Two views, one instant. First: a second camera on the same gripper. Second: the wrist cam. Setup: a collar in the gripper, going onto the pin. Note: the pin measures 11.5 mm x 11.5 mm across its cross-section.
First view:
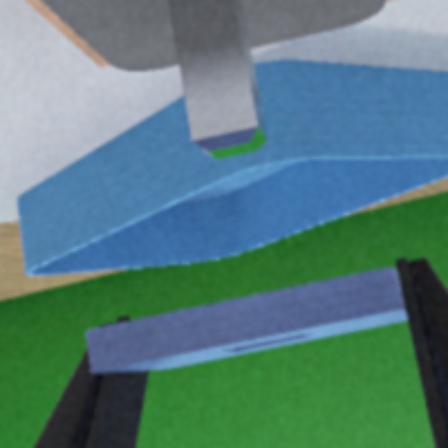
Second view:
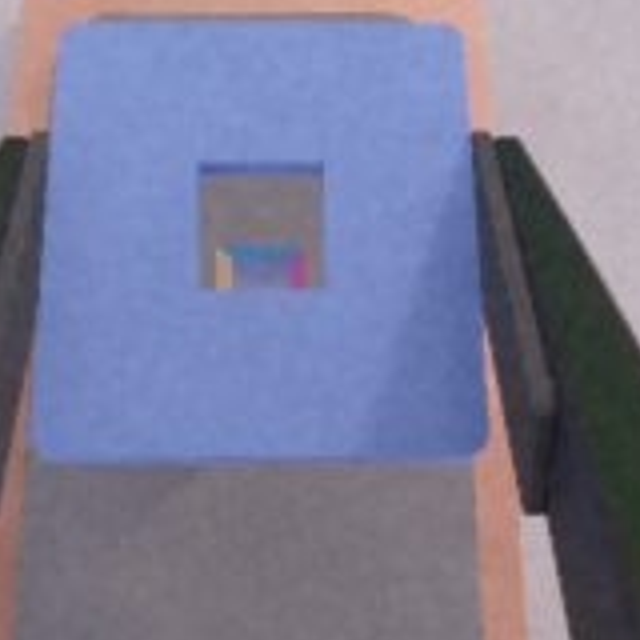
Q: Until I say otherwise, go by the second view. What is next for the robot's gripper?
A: It's lined up and straight, so guide it straight on.
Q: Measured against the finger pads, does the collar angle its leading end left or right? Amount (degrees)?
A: 0 degrees
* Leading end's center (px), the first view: [261, 306]
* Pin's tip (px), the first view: [233, 151]
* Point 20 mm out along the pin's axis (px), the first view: [254, 265]
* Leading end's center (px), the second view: [260, 238]
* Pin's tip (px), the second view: [260, 288]
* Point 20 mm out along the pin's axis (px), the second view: [260, 251]
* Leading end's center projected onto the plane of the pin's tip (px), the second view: [260, 289]
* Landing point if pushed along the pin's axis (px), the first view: [233, 151]
